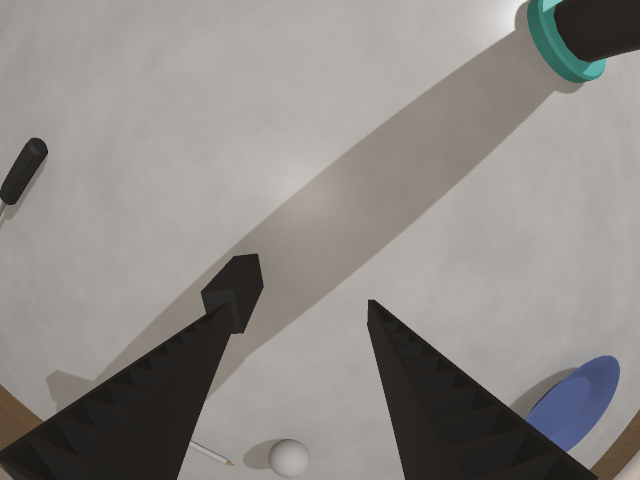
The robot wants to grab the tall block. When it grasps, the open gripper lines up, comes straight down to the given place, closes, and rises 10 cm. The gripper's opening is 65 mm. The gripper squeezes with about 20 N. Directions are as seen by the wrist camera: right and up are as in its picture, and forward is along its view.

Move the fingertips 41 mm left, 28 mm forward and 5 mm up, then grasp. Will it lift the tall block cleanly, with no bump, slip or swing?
Yes
